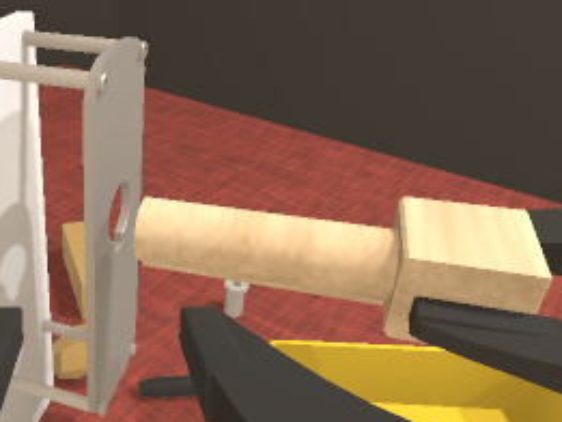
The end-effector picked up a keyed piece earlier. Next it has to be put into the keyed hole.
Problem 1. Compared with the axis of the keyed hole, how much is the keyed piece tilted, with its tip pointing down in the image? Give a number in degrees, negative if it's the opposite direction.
3

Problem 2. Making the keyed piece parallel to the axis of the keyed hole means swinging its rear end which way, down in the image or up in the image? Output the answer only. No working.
down
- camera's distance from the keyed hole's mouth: 20.3 cm
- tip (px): [143, 228]
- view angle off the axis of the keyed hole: 73°
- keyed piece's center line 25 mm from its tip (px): [225, 240]

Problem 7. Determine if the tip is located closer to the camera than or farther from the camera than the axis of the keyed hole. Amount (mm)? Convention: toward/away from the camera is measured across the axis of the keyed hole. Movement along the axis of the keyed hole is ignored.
Unclear from this view: somewhere between 23.0 mm closer and 12.0 mm closer. A closer look or another angle would help.
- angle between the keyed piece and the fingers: 0°
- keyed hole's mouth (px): [119, 212]

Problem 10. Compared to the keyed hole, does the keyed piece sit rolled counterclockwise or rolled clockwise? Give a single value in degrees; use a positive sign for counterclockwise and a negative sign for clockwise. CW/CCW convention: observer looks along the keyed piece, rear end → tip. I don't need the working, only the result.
6

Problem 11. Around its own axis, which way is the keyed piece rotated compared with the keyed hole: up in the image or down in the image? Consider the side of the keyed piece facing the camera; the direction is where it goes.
down
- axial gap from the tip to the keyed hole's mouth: 12.3 mm

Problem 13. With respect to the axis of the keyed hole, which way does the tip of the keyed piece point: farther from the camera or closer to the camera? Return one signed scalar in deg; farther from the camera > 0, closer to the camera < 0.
-1
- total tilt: 3°
